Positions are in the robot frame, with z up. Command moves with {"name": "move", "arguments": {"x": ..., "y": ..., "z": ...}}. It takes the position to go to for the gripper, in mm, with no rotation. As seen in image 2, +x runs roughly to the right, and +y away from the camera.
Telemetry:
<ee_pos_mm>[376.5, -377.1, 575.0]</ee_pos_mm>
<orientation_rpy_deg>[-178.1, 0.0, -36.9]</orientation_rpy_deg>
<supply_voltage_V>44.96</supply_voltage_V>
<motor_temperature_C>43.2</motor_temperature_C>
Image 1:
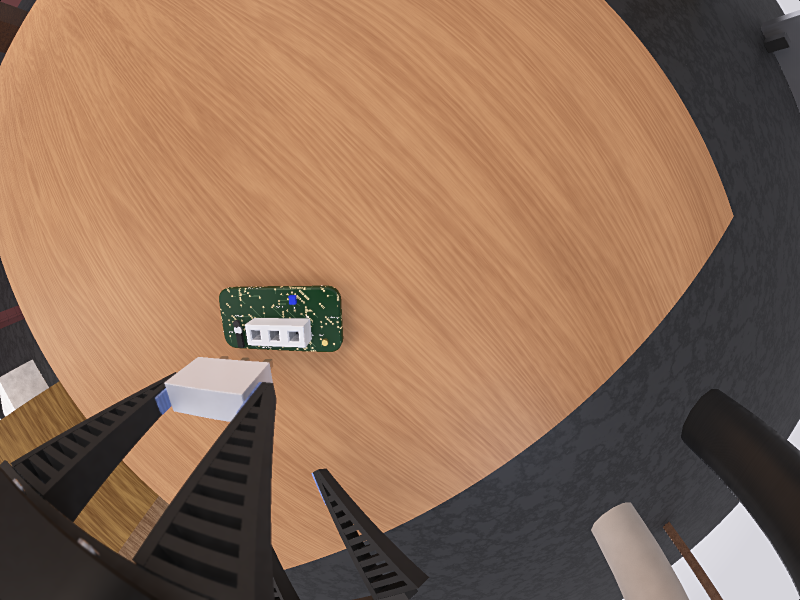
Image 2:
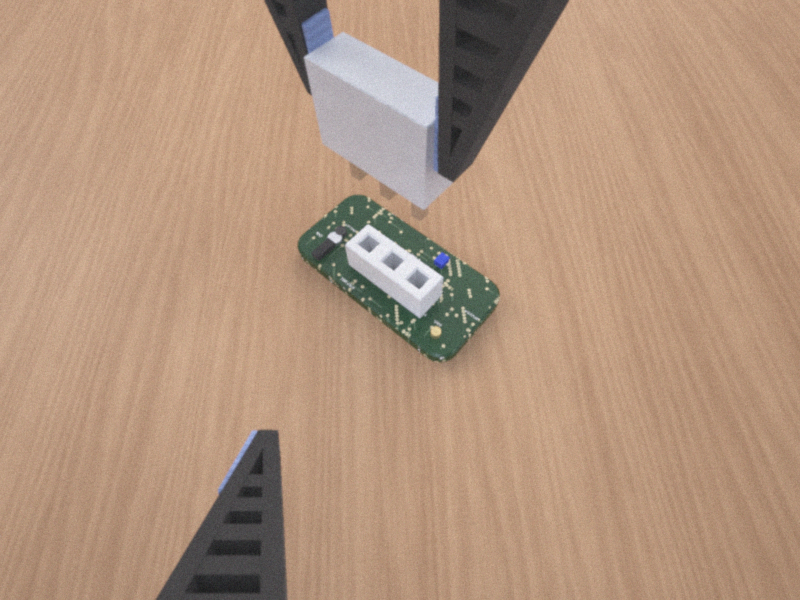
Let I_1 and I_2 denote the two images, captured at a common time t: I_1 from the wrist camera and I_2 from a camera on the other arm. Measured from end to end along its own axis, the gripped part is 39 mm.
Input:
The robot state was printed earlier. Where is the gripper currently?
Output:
[376.5, -377.1, 575.0]
